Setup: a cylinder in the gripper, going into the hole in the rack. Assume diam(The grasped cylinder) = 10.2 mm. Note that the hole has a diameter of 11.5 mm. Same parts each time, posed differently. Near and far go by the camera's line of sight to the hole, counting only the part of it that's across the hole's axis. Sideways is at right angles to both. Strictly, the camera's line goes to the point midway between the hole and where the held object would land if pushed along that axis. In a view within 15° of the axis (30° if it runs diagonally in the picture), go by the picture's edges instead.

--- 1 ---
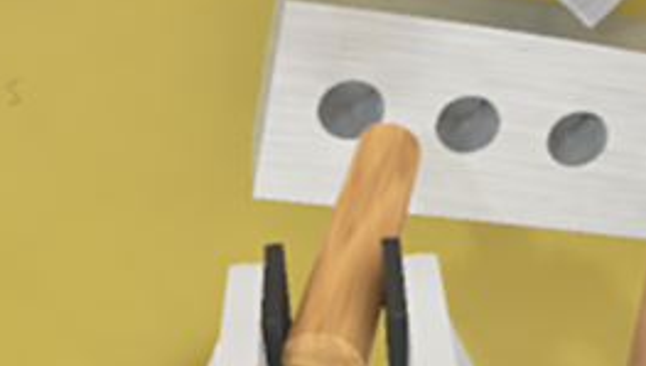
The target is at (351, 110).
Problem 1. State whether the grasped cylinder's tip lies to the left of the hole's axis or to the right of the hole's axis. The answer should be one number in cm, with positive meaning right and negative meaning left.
0.48
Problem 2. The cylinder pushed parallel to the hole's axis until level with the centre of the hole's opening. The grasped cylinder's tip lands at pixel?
(379, 105)

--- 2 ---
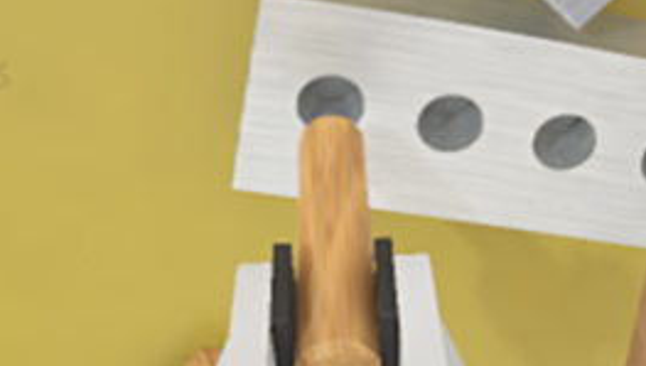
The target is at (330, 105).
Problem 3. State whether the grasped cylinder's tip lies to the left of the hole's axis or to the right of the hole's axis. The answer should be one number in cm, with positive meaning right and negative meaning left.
0.00
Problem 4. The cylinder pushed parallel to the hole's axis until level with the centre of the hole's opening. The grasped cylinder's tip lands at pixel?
(330, 105)

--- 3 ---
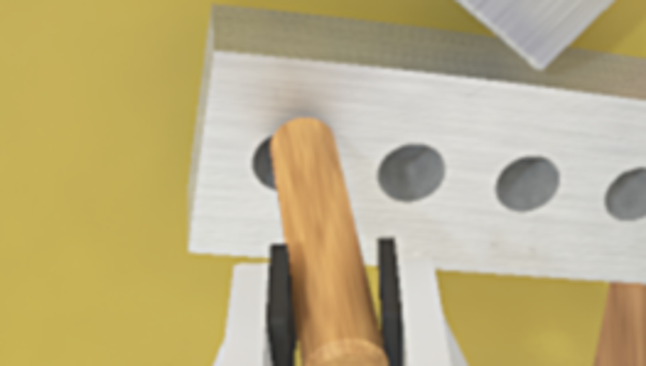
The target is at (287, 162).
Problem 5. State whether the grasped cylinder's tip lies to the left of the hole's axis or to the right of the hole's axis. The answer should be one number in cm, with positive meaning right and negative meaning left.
0.29
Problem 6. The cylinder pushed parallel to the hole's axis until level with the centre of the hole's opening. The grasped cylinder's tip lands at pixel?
(302, 139)

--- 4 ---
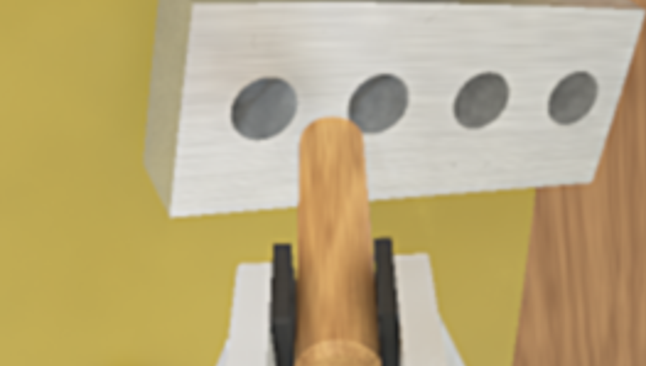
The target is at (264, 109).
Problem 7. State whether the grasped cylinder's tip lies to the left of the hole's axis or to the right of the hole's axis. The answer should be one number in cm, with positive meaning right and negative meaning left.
0.54
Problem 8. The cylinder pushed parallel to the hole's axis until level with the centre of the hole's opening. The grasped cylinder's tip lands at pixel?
(311, 114)

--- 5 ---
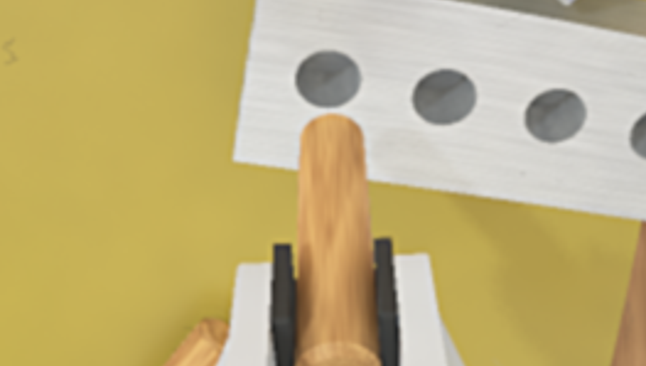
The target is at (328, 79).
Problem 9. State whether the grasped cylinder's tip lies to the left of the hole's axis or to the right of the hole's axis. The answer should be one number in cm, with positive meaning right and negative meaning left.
0.03
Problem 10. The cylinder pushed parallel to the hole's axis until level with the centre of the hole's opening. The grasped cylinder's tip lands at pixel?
(330, 79)

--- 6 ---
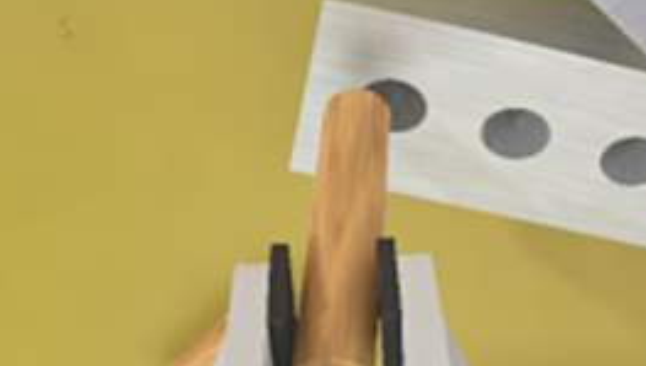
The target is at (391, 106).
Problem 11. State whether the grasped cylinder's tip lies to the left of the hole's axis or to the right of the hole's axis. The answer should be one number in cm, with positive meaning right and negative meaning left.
-0.52
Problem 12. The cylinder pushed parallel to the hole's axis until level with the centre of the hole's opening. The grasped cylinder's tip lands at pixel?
(360, 88)

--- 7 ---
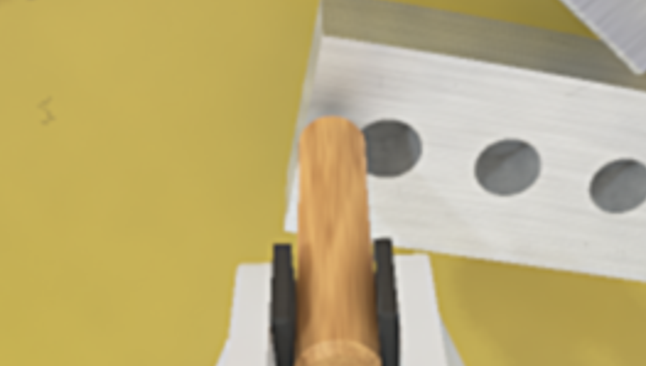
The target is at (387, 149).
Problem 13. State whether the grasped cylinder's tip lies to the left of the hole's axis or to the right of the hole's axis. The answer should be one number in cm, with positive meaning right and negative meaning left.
-0.88
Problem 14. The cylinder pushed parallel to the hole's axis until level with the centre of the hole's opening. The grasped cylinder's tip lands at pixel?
(331, 126)
